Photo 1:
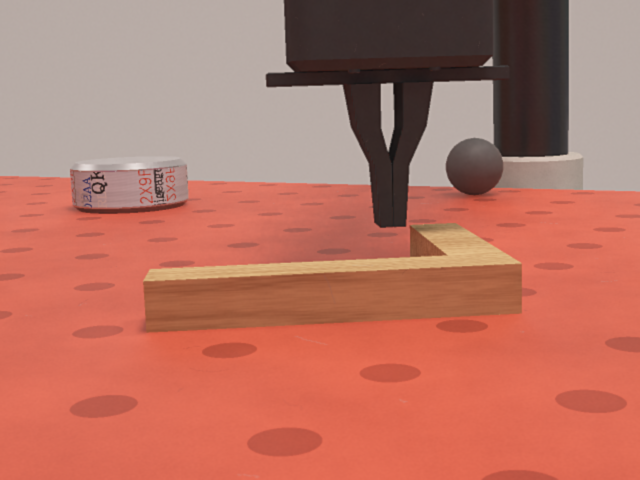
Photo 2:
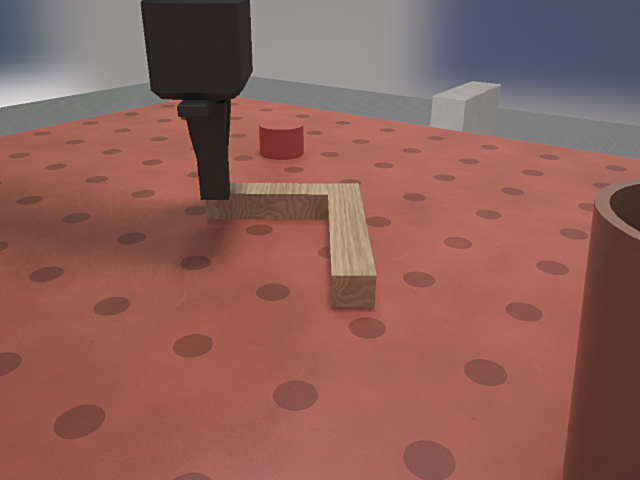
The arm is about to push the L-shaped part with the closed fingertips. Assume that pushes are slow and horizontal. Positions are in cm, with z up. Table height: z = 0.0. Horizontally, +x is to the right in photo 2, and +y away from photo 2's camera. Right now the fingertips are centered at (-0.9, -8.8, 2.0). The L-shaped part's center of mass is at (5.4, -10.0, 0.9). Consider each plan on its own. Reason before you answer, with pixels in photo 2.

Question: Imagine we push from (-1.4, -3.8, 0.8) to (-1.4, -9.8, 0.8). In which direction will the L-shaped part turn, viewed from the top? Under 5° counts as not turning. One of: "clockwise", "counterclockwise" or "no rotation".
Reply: Center of mass: (314, 220)
Path: (221, 186) to (206, 219)
Looking along the push, its line passes 6.8 cm right of the center of mass.
Pushing on the right turns it counterclockwise.
Answer: counterclockwise

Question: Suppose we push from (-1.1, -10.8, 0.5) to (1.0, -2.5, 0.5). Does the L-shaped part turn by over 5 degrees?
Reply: Center of mass: (314, 220)
Path: (208, 230) to (256, 184)
Looking along the push, its line passes 6.1 cm left of the center of mass.
Pushing on the left turns it clockwise.
Answer: Yes

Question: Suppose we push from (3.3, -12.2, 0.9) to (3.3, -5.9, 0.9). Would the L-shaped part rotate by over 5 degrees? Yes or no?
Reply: Center of mass: (314, 220)
Path: (278, 234) to (284, 196)
Looking along the push, its line passes 2.1 cm left of the center of mass.
Pushing on the left turns it clockwise.
Answer: Yes

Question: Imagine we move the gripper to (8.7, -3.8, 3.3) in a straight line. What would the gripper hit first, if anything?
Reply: Path of the gripper's tip: (215, 196) to (362, 154)
Height above the table: 2.0 cm to 3.3 cm
Nothing is in the way.
Answer: Nothing

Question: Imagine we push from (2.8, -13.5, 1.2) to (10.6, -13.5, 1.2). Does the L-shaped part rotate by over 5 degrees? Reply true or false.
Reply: Center of mass: (314, 220)
Path: (267, 240) to (406, 241)
Looking along the push, its line passes 3.5 cm right of the center of mass.
Pushing on the right turns it counterclockwise.
Answer: true
